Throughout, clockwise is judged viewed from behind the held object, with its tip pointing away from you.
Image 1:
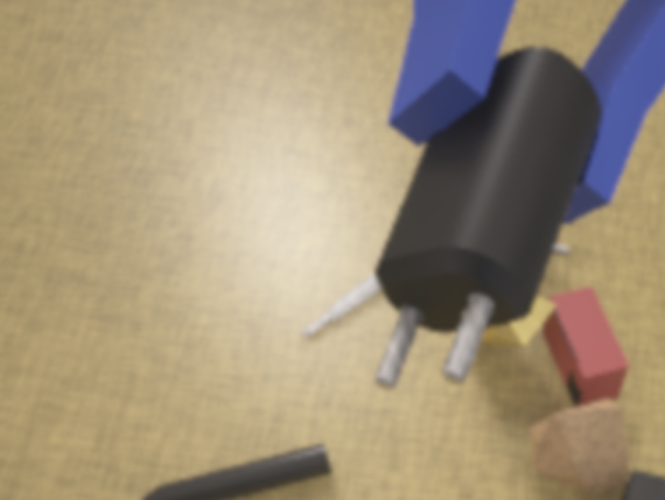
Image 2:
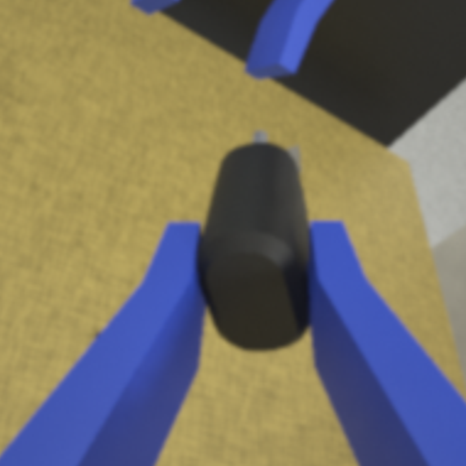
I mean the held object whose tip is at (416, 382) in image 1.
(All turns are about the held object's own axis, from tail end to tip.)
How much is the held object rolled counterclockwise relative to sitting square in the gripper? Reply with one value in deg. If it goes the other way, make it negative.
13
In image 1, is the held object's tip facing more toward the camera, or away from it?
Toward
